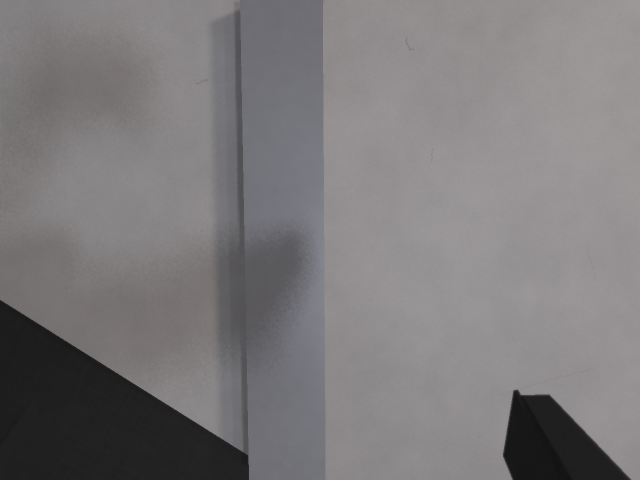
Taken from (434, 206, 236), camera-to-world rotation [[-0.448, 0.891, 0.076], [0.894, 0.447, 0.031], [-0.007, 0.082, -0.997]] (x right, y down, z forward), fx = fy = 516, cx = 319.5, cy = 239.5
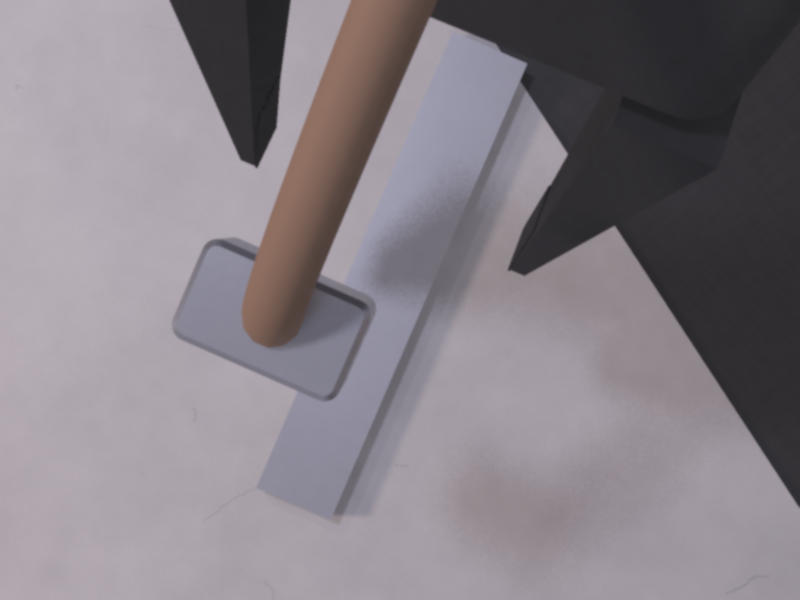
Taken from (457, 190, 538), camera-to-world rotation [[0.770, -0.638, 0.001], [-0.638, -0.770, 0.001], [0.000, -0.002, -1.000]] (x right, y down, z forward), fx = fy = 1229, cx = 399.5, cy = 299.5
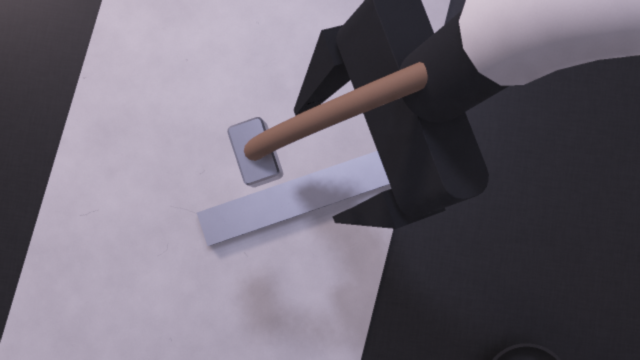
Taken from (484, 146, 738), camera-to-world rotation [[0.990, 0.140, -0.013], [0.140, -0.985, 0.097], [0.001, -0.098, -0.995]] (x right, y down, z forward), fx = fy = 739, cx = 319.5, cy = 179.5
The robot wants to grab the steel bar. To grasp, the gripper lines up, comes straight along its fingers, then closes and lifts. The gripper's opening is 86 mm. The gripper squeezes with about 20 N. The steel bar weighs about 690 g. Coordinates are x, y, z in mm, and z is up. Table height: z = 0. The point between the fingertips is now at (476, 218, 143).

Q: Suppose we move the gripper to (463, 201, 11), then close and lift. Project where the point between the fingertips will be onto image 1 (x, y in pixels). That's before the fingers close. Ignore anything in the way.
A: (281, 251)

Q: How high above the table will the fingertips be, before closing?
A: 11 mm

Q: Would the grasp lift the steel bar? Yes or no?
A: Yes

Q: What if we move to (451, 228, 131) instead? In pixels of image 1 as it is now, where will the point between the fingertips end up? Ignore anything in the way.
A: (378, 318)

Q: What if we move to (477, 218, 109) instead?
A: (287, 370)

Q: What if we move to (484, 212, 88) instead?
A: (262, 358)

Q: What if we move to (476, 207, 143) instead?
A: (222, 402)

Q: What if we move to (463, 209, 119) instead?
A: (275, 313)

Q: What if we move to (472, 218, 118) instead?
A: (294, 363)

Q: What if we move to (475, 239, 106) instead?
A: (366, 396)
